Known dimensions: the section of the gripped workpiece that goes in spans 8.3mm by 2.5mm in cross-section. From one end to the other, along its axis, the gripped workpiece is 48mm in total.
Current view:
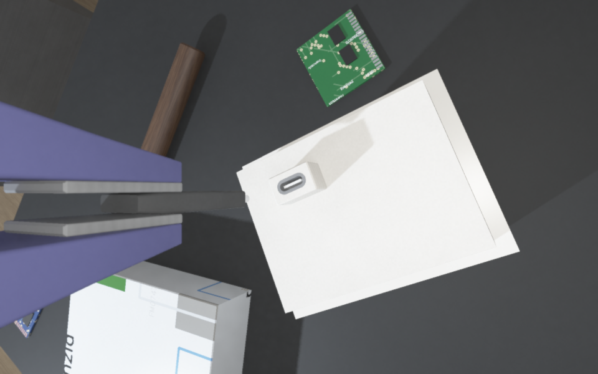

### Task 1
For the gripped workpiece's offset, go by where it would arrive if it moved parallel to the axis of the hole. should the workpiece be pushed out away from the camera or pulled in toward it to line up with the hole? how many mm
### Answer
pulled in toward the camera, 15.3 mm
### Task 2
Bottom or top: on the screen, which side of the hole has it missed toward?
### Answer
bottom
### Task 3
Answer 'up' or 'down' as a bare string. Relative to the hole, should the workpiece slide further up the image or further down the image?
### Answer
up
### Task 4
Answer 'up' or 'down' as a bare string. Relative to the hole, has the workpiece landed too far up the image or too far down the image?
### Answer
down
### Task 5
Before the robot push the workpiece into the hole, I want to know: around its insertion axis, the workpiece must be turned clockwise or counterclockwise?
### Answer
Counterclockwise
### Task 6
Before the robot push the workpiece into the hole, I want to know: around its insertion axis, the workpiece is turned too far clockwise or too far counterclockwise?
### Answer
Too far clockwise
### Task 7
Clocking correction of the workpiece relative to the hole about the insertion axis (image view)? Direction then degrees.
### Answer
CCW 22 deg
